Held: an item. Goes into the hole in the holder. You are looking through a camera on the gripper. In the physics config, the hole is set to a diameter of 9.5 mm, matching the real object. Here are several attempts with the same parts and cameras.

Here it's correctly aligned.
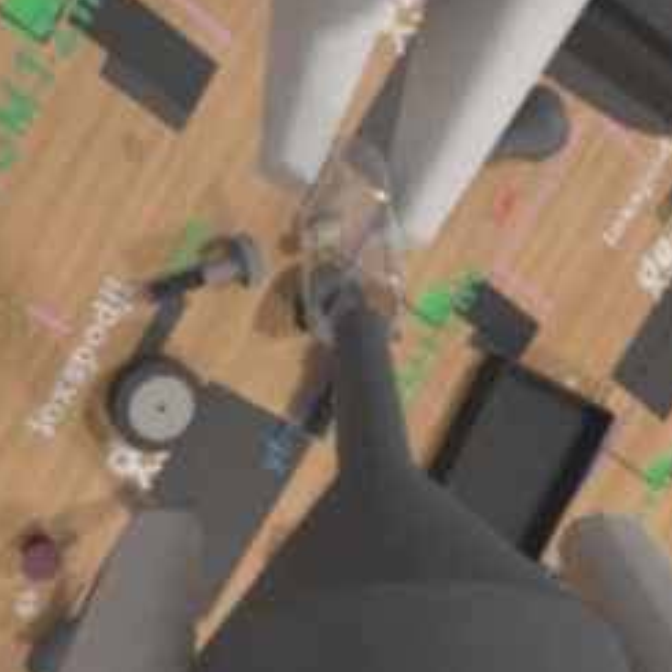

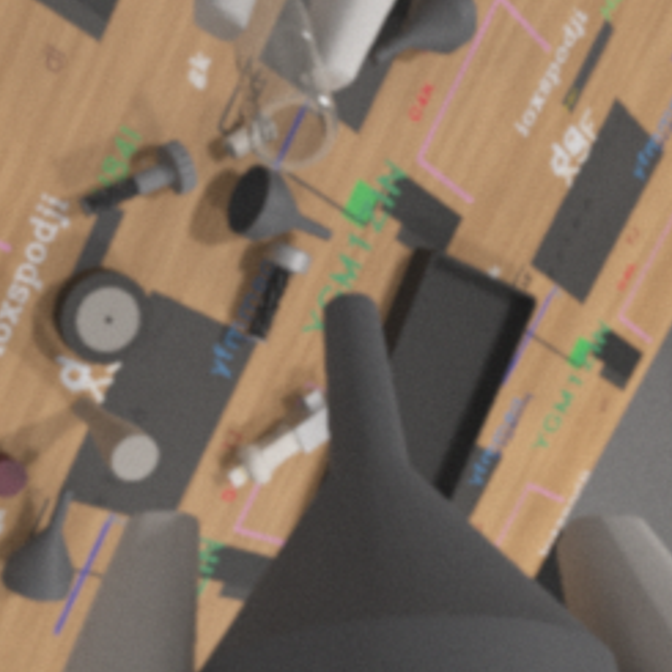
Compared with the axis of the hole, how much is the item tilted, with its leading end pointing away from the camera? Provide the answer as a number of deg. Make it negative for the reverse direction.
-0.2
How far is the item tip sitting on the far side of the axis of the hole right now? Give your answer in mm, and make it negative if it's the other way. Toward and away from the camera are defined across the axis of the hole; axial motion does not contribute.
0.8
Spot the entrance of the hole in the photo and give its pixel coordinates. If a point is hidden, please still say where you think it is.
(293, 134)
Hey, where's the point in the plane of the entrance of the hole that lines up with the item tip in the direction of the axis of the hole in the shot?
(306, 136)
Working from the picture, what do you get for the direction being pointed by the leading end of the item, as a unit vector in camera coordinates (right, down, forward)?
[-0.02, -0.83, 0.56]
